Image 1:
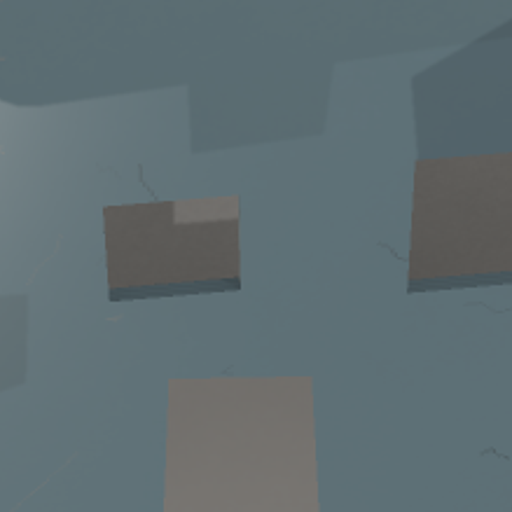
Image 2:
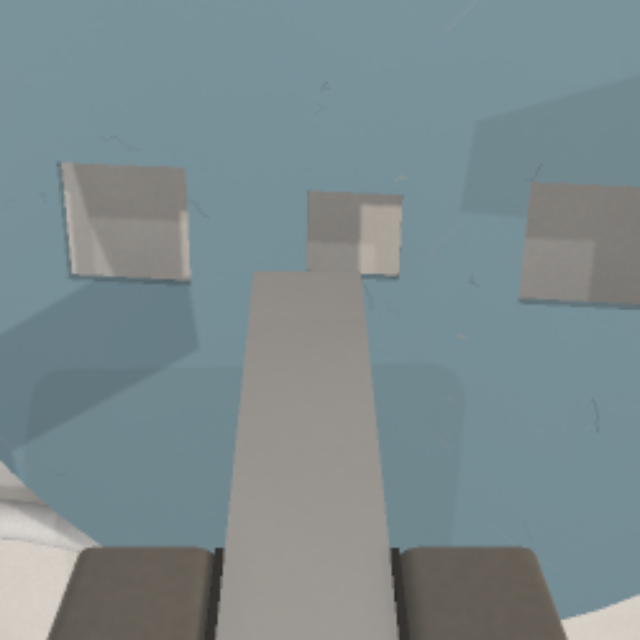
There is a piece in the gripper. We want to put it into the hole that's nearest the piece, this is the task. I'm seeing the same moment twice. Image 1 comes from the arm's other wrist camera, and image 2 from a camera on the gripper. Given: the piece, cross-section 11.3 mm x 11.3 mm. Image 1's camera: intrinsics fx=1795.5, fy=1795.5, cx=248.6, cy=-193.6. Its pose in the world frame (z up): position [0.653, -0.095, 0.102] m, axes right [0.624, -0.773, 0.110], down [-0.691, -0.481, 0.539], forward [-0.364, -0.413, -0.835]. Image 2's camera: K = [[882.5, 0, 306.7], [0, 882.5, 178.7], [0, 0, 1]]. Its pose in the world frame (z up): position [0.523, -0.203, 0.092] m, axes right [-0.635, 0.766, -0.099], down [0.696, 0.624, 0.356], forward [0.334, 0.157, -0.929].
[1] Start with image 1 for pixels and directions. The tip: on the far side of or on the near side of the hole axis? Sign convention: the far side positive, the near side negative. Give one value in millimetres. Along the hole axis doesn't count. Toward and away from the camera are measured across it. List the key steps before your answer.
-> Image 1: tip at (241, 429), hole at (173, 249)
Image 2: tip at (307, 315), hole at (353, 236)
Let g be the gap along the axis, d the offset away from image 1's camera, and s the offset to the right in image 1
s ≈ 4.0 mm
In image 1 it looks 14.6 mm out along the axis: 0.73 g + 0.69 d - 0.01 s = 14.6
In image 2 it looks 9.1 mm out along the axis: 0.42 g - 0.9 d + 0.13 s = 9.1
Solving: g = 20.2 mm, d = -0.1 mm
Final answer: -0.1
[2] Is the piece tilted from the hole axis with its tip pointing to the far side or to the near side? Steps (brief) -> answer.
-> If it were straight, the piece would be seen about 52° from end-on
It's seen about 47° from end-on
Its tail end leans 52 - 47 = 5° to the near side, so its tip points to the far side
Final answer: Far side
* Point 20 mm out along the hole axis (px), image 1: (192, 434)
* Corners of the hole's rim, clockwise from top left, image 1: (102, 206), (240, 195), (241, 290), (109, 302)
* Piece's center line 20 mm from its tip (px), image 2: (307, 447)
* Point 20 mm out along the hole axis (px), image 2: (344, 313)
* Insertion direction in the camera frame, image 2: [0.10, -0.36, 0.93]
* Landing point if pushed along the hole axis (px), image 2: (322, 237)
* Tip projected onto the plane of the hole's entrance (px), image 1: (217, 242)
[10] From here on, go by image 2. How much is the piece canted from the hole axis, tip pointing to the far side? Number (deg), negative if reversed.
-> -4
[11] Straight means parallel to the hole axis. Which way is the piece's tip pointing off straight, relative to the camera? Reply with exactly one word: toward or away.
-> toward
